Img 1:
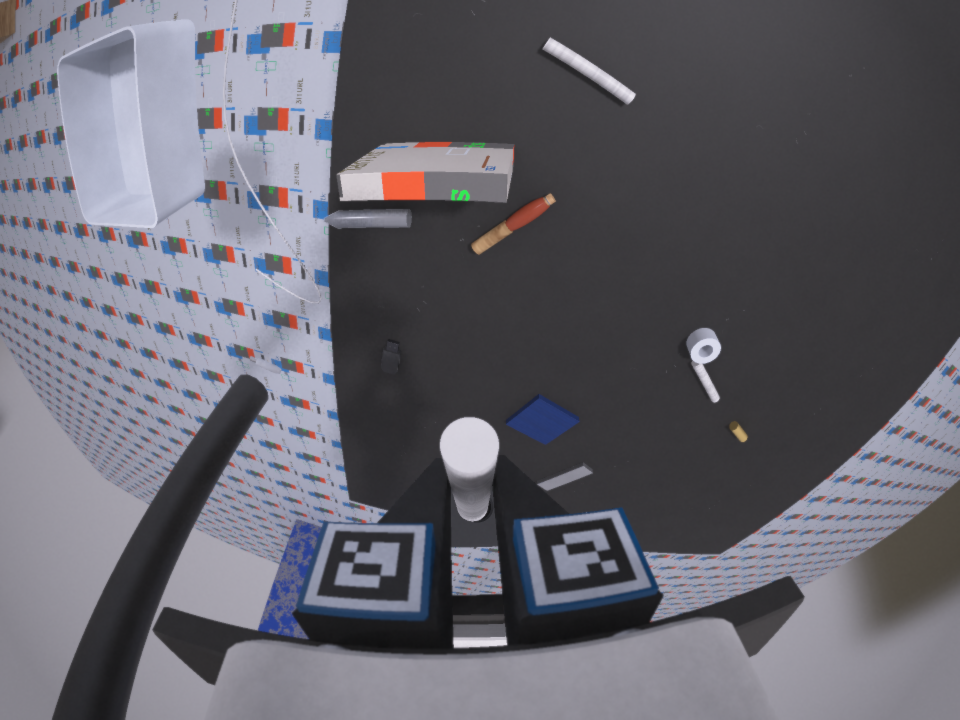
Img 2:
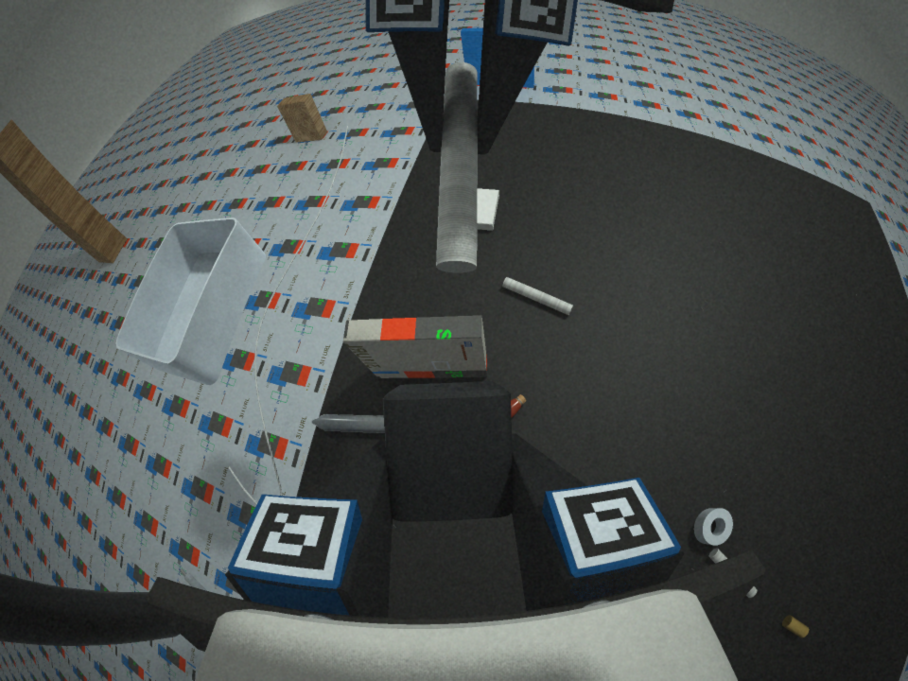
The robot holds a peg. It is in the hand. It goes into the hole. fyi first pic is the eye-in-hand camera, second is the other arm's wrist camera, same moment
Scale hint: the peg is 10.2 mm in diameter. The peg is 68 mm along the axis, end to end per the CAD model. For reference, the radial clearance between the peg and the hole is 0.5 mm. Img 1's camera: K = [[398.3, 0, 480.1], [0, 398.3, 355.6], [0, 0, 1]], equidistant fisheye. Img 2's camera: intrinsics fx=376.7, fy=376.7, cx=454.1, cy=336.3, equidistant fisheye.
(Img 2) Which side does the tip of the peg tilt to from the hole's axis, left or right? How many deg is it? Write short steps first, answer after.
Tip at (456, 267)
50 mm back along its center line: (460, 111)
If it were straight, that would be at (449, 105)
The difference has a component of 11.2 px right
At about 3.4 px/mm, that's 11.2 / 3.4 = 3.3 mm
Its back end leans asin(3.3 / 50) = 4° that way, so its tip points left
Final answer: Left, 4°
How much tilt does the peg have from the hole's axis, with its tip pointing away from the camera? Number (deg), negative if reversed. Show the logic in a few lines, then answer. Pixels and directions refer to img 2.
If it were straight, the peg would be seen about 103° from end-on
It's seen about 107° from end-on
Its back end leans 107 - 103 = 4° away from the camera, so its tip points towards the camera
Final answer: -4
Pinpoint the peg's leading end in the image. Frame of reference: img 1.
(472, 506)
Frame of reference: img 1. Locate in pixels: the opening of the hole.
(477, 506)
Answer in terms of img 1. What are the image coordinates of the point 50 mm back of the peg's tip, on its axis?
(470, 470)
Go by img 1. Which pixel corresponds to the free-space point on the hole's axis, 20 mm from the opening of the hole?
(473, 501)
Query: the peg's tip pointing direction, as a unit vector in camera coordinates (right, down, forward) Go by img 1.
[-0.01, 0.51, 0.86]
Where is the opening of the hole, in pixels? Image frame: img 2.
(460, 385)
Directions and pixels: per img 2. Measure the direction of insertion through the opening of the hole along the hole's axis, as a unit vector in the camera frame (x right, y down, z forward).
[0.04, 1.00, -0.05]
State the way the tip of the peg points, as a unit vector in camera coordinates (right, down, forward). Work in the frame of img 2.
[-0.03, 0.99, -0.11]
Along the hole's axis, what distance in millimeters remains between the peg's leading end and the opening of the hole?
29.5 mm
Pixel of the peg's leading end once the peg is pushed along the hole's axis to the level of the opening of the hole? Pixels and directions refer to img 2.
(461, 386)
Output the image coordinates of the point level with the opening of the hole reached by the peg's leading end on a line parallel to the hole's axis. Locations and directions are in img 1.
(478, 513)
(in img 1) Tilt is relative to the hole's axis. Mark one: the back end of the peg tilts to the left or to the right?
right
